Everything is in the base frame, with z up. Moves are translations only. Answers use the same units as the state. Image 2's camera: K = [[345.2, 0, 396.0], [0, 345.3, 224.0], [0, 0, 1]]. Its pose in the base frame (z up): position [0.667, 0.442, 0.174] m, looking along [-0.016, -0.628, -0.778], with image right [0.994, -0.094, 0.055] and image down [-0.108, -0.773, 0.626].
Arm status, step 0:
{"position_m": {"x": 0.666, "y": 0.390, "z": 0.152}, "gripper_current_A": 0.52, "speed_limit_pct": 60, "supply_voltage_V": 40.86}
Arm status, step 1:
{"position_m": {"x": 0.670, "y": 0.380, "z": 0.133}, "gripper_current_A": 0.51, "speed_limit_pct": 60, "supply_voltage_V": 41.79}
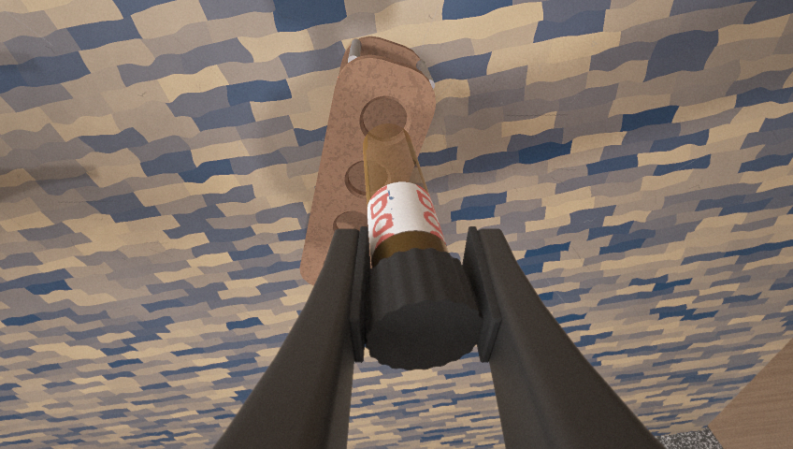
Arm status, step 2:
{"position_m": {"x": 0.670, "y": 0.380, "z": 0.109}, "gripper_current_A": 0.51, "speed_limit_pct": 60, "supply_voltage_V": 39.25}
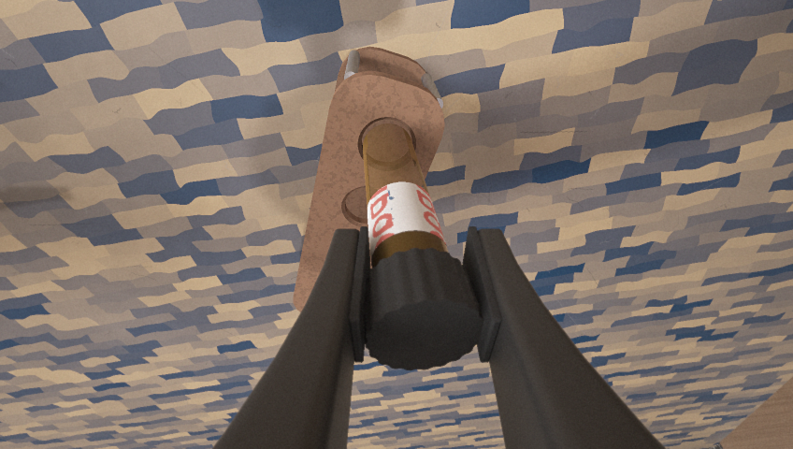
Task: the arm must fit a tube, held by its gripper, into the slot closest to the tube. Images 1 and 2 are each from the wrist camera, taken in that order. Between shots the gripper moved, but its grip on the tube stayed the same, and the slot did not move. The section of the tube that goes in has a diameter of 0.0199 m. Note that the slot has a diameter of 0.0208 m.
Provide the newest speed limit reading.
60%
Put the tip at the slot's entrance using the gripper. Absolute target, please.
{"x": 0.670, "y": 0.380, "z": 0.108}
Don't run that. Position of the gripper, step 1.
{"x": 0.670, "y": 0.380, "z": 0.133}
